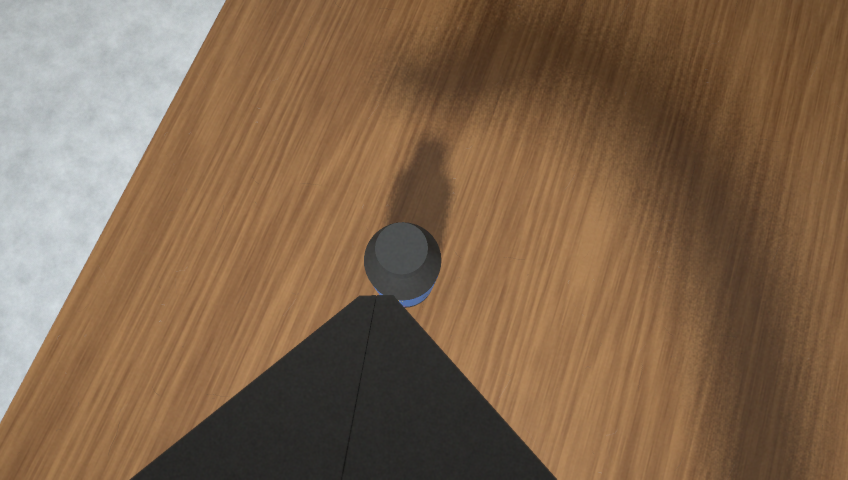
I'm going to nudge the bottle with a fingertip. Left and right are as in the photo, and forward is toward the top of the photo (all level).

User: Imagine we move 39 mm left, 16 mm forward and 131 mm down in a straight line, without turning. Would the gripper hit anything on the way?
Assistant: No.
